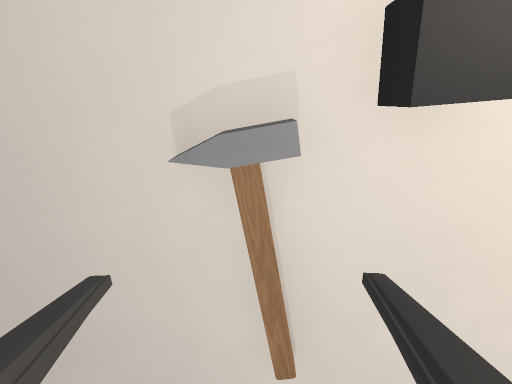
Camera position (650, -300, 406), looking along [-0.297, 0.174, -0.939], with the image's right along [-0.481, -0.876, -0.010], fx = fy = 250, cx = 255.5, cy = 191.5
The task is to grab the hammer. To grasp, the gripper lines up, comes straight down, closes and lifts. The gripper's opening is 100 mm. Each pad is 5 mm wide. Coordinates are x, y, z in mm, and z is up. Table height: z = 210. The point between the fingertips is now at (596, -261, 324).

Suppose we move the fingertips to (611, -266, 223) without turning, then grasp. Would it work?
Yes

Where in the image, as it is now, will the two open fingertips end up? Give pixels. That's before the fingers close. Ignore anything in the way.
(178, 172) and (310, 170)

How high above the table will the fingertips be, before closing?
13 mm
